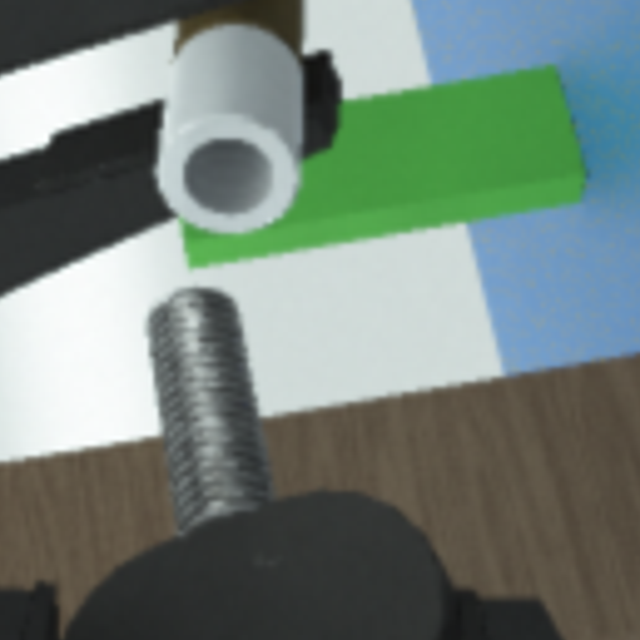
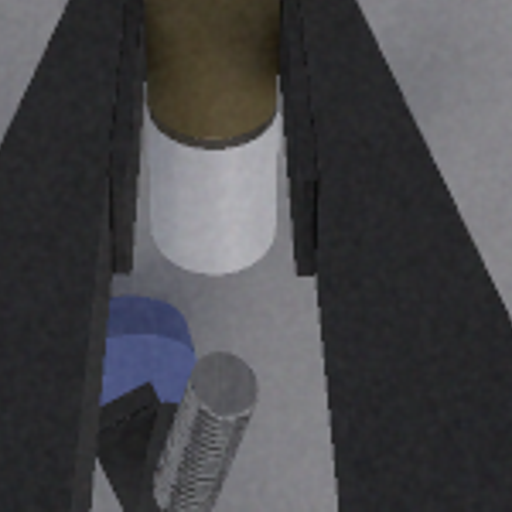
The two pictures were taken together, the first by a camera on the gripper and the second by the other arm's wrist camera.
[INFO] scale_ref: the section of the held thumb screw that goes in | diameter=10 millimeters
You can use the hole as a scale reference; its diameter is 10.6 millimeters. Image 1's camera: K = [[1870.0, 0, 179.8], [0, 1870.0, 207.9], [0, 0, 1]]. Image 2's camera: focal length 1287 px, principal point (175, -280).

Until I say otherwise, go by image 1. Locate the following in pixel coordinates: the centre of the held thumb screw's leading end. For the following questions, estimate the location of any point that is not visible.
(192, 317)
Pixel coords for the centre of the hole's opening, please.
(228, 176)
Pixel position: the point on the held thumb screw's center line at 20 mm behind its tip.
(219, 471)
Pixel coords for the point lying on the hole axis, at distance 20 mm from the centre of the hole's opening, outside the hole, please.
(219, 282)
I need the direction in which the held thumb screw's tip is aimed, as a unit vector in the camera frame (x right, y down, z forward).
[-0.12, -0.69, 0.72]
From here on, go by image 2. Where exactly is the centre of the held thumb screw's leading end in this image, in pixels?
(225, 383)
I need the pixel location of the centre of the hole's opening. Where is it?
(213, 226)
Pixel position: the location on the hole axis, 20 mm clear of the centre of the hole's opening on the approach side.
(213, 334)
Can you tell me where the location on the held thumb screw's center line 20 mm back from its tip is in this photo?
(195, 461)
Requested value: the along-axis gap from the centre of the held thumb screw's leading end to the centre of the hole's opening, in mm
27.1
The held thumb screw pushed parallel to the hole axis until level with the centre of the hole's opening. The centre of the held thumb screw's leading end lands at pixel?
(225, 238)
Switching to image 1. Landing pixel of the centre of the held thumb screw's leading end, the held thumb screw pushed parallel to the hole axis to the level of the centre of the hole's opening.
(206, 171)
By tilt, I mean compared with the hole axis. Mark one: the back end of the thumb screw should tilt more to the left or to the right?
left
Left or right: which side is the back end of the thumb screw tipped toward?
Right
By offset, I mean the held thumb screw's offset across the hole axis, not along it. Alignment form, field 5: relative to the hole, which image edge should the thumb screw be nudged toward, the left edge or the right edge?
Right edge
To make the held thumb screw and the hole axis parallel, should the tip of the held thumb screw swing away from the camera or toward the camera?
away
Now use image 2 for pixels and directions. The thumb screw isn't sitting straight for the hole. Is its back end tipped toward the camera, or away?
Away
